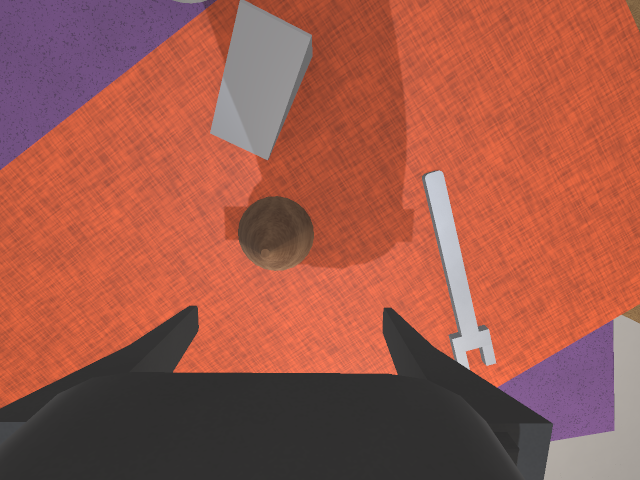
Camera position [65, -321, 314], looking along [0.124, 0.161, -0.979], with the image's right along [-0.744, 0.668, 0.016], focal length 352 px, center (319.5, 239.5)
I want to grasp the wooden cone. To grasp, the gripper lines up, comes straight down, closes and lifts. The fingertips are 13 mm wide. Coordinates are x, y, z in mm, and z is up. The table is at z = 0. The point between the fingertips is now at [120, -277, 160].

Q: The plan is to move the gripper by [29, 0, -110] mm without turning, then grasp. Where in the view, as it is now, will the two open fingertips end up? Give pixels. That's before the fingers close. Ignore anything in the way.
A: [218, 282] and [327, 283]

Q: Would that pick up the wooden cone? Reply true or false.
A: false

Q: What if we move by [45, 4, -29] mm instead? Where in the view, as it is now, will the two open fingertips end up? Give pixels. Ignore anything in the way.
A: [162, 351] and [315, 352]

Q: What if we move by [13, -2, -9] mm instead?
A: [181, 323] and [355, 324]

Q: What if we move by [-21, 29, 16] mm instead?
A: [269, 349] and [469, 350]

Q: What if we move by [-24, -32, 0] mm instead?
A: [183, 233] and [377, 236]
